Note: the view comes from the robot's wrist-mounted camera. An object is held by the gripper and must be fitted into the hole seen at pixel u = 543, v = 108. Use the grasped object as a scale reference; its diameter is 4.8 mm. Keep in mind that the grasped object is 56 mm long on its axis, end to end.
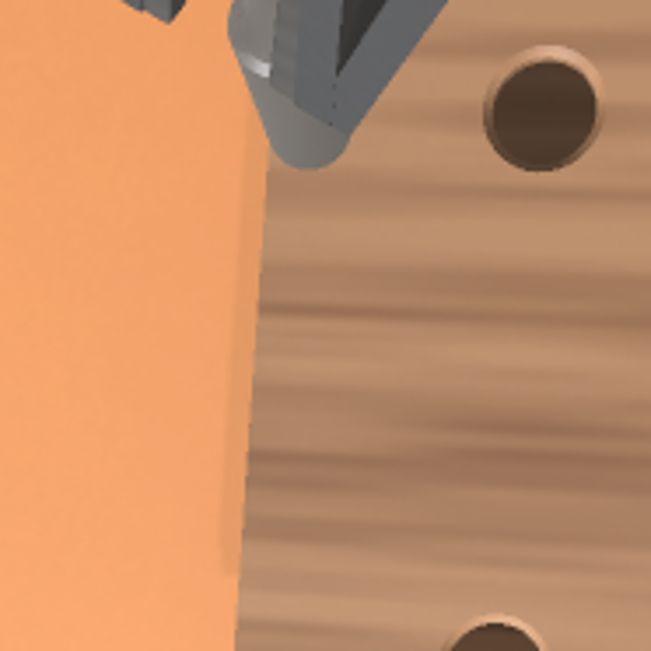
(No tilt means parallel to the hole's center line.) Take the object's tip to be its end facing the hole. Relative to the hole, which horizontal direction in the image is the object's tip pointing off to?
Left
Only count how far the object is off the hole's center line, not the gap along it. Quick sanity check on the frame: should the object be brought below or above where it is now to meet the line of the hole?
Above
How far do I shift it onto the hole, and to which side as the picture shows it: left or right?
12.8 mm to the right
